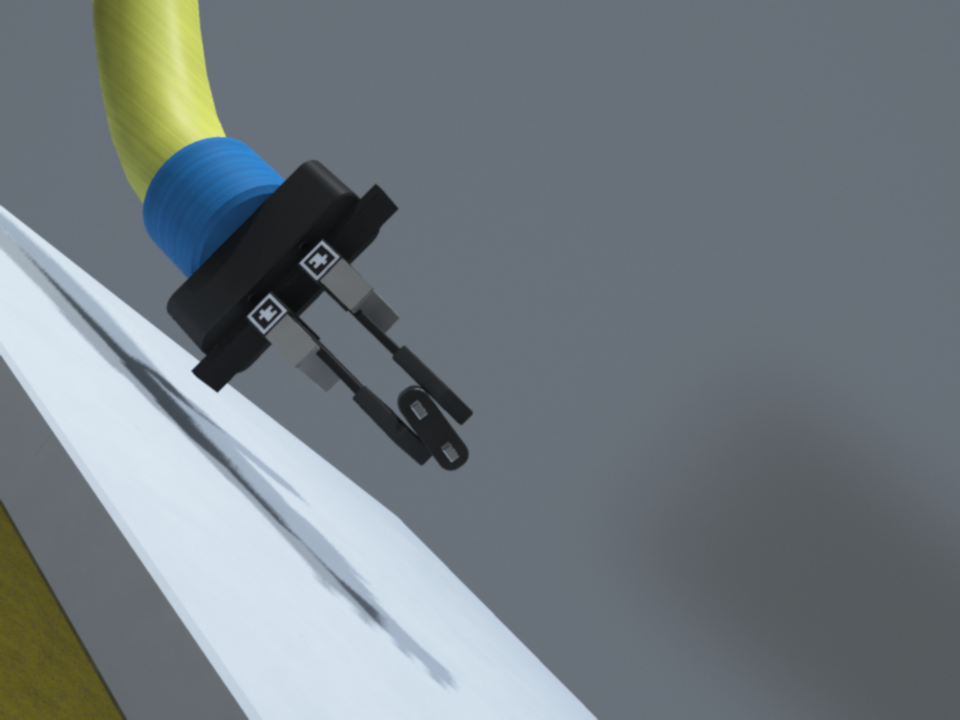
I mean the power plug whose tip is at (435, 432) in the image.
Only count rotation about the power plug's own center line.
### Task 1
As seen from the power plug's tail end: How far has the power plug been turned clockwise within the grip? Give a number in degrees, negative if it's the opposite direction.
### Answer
-9
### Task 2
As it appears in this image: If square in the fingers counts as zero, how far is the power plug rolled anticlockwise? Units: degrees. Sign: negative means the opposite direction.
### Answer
-9
